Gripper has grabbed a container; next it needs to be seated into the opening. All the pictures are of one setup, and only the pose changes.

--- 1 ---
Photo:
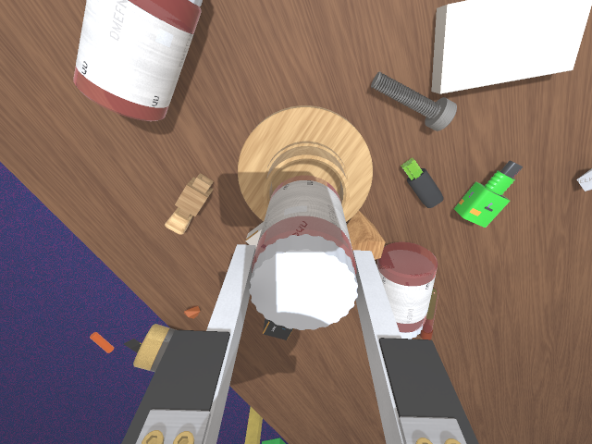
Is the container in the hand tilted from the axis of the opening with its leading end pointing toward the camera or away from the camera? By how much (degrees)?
1° away
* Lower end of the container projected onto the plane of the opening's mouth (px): [305, 201]
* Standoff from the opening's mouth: 12 mm

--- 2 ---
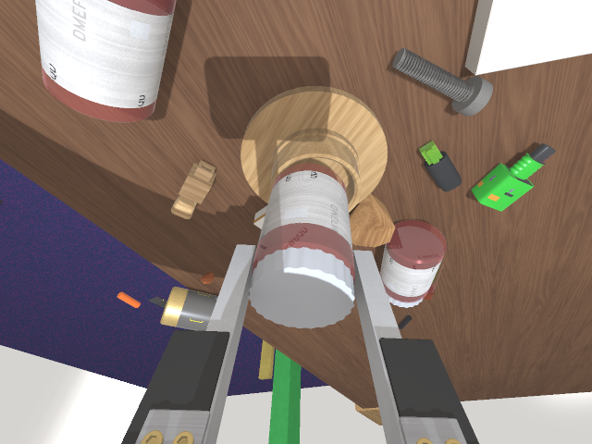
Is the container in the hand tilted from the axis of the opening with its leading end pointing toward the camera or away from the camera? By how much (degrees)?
6° away
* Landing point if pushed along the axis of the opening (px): [309, 191]
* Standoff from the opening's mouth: 4 mm

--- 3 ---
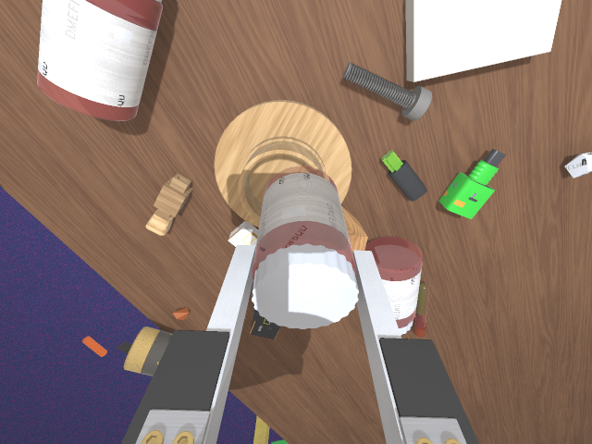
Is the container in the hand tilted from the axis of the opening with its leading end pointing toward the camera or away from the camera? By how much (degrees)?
7° toward
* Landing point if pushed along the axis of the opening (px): [301, 192]
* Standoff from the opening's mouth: 10 mm

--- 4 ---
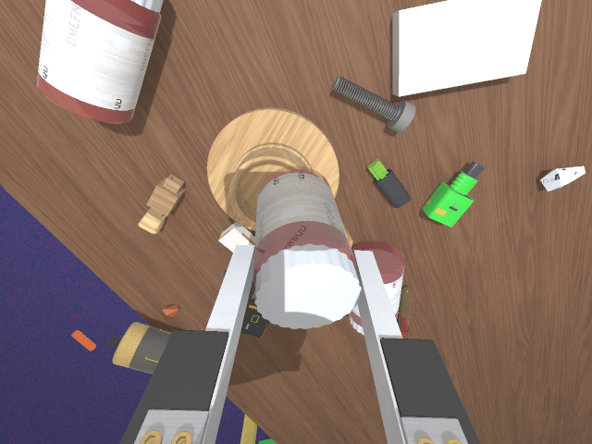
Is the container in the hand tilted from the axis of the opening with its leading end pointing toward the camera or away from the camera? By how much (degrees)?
6° toward
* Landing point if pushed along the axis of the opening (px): [295, 188]
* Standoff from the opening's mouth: 18 mm

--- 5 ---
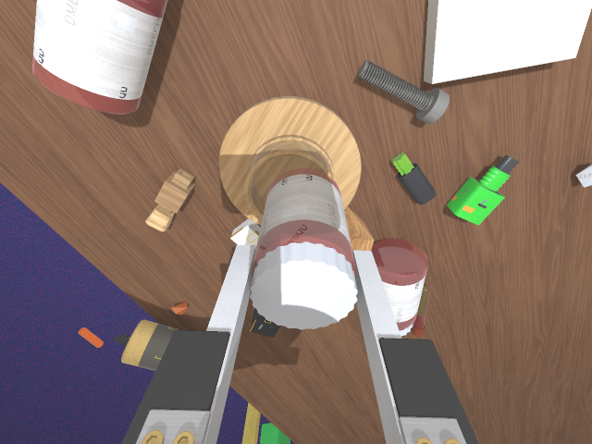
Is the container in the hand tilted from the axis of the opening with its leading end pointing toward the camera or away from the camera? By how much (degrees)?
3° toward
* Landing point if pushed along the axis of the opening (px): [304, 198]
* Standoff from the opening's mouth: 3 mm

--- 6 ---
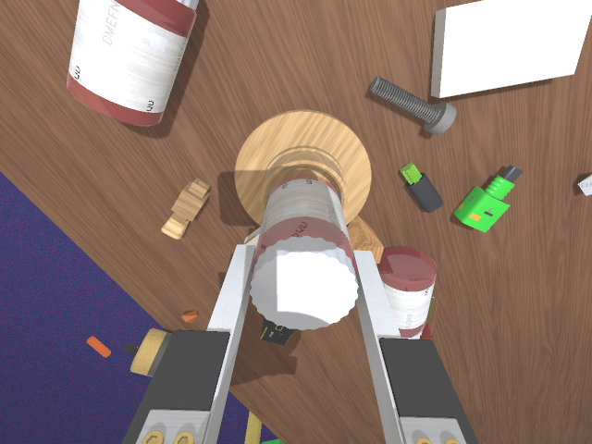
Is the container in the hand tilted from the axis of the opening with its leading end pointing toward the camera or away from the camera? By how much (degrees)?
0°
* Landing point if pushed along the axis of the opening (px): [304, 202]
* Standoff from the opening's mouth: 7 mm

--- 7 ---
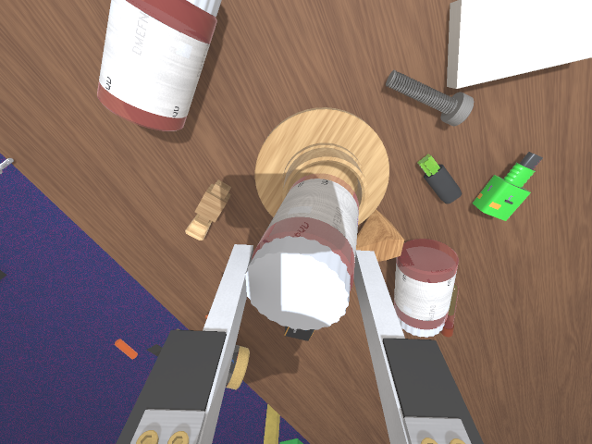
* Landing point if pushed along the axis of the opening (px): [321, 198]
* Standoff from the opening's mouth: 14 mm

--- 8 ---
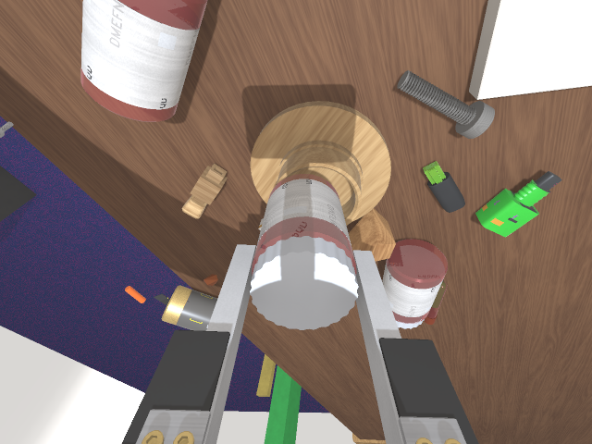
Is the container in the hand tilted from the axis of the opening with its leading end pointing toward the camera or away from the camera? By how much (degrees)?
12° away
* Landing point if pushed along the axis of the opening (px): [305, 200]
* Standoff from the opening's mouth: 8 mm
